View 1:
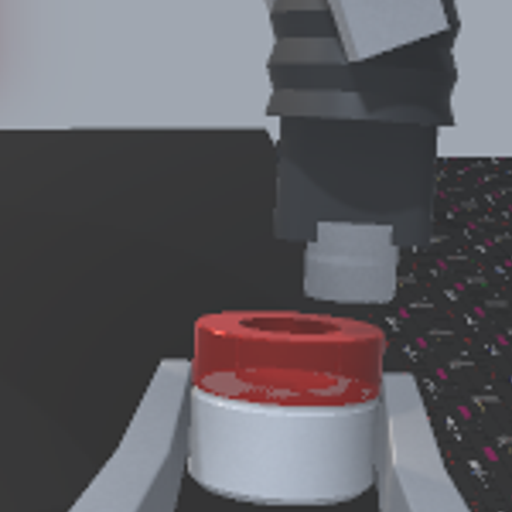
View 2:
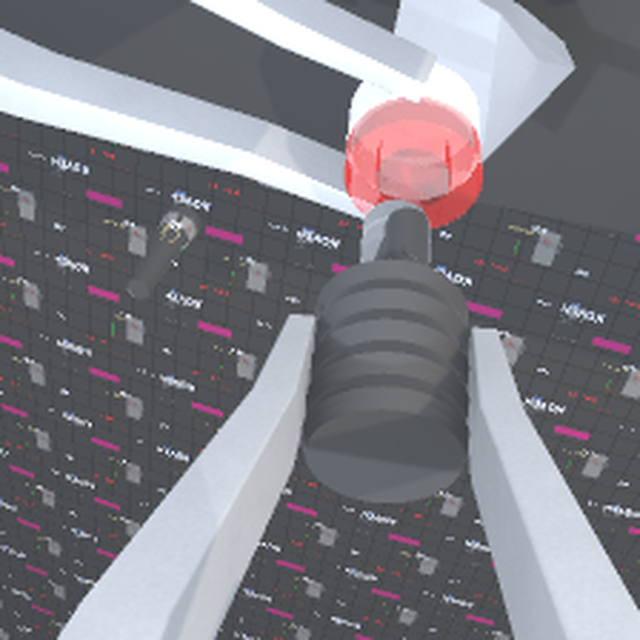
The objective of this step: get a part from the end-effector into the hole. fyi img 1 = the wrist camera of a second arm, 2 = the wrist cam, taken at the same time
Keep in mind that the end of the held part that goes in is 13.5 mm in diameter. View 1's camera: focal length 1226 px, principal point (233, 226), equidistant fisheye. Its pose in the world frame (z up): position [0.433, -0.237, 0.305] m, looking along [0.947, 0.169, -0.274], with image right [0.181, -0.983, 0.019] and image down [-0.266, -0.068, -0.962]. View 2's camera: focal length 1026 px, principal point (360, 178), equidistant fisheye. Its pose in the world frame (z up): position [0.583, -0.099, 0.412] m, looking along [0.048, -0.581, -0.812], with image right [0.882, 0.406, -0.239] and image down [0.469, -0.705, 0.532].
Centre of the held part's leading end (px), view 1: (349, 296)
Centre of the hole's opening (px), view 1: (290, 325)
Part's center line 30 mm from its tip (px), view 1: (361, 92)
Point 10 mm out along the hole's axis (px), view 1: (294, 258)
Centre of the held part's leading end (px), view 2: (396, 224)
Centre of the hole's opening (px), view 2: (413, 179)
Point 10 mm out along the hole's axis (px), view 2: (412, 210)
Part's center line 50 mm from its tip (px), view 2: (387, 417)
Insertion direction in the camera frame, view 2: [0.05, -0.62, 0.79]
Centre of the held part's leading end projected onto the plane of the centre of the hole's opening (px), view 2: (397, 208)
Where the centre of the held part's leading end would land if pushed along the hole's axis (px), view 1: (346, 329)
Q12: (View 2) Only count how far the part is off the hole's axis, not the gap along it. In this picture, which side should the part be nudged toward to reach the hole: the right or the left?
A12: It should be nudged toward the right.
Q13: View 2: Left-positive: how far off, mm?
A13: 3.1 mm
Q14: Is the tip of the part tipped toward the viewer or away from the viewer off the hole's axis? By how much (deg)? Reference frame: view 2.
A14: Away, 0.2 deg
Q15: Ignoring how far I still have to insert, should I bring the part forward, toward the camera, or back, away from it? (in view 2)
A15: I should bring it forward.
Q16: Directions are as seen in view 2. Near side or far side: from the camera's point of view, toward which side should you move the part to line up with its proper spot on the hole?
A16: Near side
